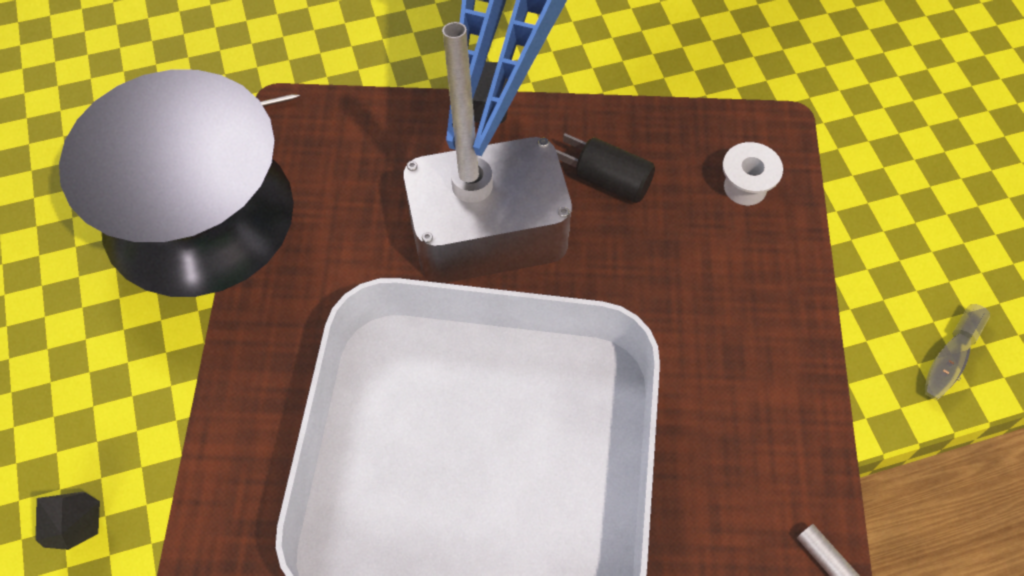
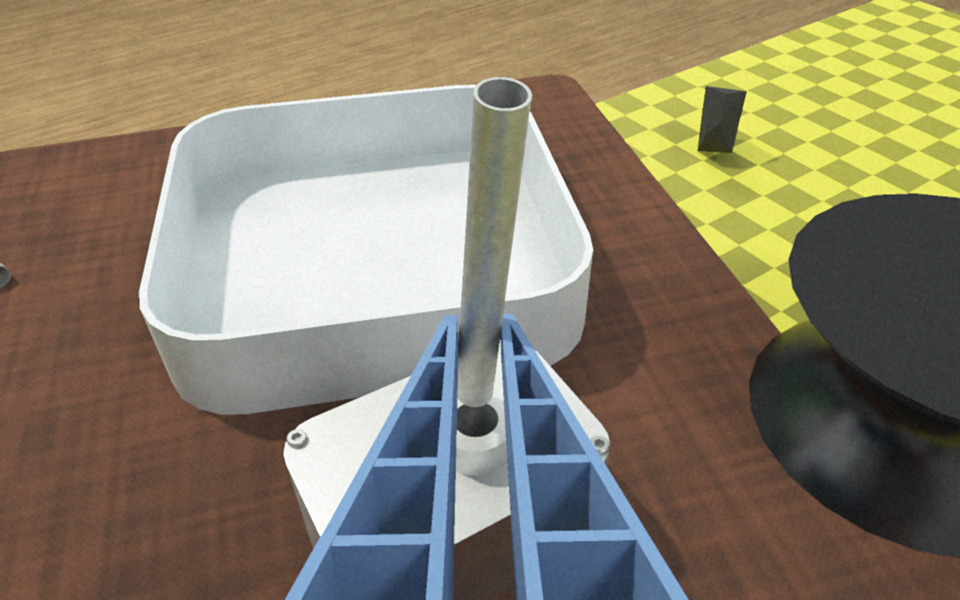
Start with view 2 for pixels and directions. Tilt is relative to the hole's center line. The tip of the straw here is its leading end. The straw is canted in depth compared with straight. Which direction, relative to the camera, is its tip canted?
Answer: Away from the camera
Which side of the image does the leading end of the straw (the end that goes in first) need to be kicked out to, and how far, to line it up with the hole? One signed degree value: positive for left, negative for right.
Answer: -4°
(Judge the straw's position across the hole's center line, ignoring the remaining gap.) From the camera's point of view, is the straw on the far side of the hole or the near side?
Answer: The far side
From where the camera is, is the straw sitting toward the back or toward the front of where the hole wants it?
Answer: back
